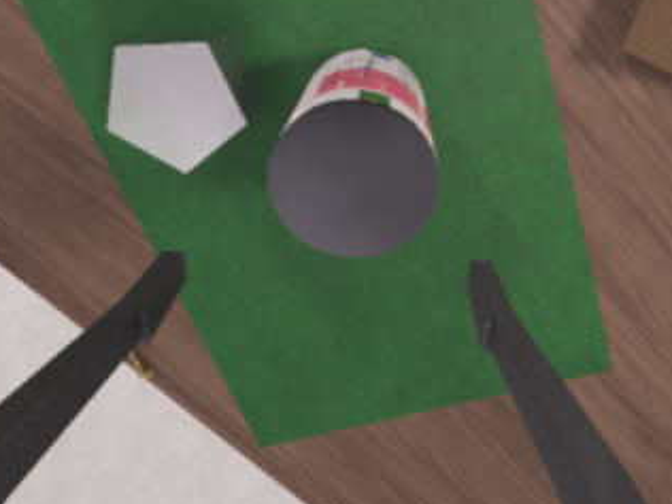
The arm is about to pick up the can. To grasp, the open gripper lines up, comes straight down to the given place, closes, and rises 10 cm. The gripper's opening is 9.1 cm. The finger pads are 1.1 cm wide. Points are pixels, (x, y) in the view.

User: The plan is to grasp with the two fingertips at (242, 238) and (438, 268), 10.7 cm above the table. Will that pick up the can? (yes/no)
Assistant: no
